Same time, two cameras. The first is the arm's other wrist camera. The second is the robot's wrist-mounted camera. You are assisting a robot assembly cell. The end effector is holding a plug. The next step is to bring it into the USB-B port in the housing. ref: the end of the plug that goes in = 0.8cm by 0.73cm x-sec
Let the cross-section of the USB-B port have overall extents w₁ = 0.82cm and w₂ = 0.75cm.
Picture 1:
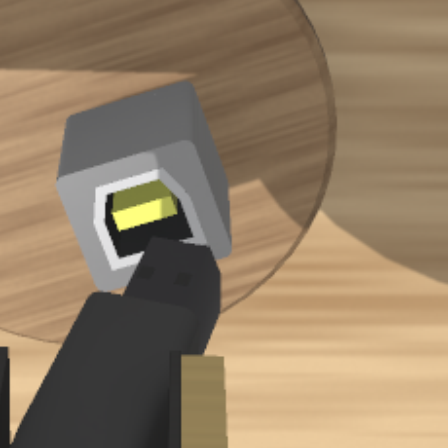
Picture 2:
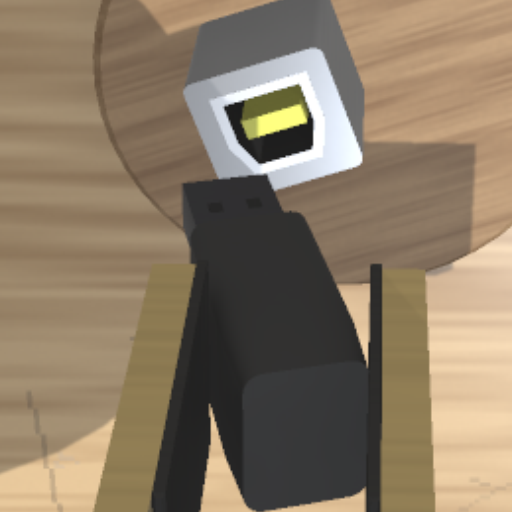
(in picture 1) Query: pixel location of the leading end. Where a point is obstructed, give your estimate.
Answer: (181, 271)
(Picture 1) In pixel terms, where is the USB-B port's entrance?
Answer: (144, 217)
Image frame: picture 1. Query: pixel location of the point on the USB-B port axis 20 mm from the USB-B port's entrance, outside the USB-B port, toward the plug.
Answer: (139, 329)
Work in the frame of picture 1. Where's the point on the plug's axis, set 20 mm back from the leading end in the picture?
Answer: (116, 413)
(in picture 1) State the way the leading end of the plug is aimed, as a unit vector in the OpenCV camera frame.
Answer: [0.27, -0.38, 0.88]
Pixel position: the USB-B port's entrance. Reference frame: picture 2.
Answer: (273, 125)
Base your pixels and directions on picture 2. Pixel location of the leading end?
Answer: (224, 212)
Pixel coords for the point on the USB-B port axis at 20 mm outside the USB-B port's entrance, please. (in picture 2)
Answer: (258, 239)
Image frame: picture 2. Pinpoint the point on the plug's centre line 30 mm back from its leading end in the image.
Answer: (292, 397)
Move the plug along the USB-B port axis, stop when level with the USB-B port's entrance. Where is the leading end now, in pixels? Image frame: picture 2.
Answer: (237, 140)
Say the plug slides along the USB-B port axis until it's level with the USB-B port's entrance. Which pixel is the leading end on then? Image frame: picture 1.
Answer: (181, 202)
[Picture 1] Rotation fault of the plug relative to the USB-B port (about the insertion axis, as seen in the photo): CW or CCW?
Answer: CW
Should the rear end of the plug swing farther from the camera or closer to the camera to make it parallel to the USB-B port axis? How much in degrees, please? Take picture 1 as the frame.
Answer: closer, 5 degrees
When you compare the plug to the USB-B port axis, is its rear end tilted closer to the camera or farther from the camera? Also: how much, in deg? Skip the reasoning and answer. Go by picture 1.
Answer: farther, 5 degrees
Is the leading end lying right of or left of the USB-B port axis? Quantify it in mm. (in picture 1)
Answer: right, 3.8 mm
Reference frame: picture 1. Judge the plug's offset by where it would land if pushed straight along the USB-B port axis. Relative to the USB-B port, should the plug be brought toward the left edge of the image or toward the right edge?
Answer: It should be brought toward the left edge.
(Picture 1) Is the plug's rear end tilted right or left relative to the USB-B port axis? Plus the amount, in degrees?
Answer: left, 15 degrees
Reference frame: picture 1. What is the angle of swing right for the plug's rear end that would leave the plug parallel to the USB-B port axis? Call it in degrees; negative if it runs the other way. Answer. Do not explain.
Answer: 15
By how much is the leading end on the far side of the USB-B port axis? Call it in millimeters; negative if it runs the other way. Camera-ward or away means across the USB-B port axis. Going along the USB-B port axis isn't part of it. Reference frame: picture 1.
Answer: -1.8
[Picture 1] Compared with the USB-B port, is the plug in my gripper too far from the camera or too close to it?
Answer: It's too close to the camera.
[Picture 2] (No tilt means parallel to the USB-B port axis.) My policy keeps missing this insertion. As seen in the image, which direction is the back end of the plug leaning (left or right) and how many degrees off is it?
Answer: Right, 15 degrees
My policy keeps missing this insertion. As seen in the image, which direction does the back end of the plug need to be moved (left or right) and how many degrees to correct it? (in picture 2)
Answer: Left, 15 degrees
